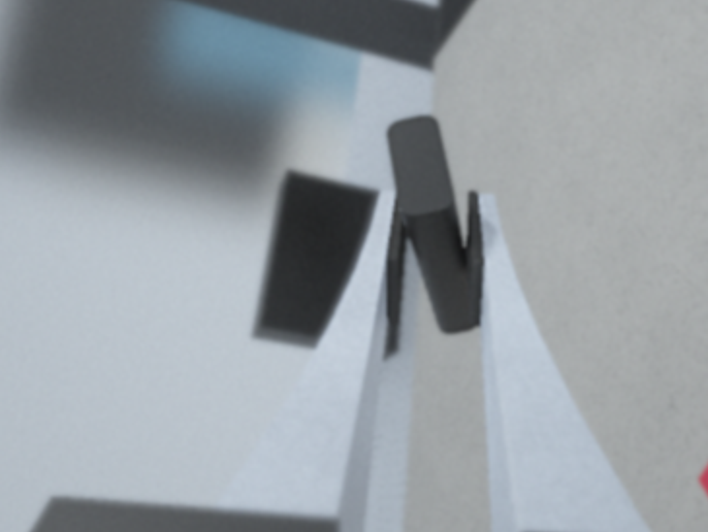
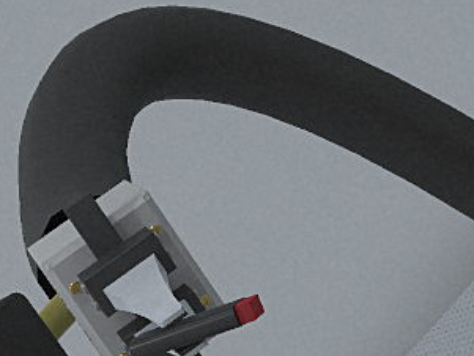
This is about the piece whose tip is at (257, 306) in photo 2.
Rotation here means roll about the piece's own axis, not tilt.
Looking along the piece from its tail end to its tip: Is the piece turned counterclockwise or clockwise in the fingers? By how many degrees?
Counterclockwise, 11°
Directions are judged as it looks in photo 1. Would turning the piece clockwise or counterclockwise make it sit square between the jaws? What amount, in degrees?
Clockwise, 11°
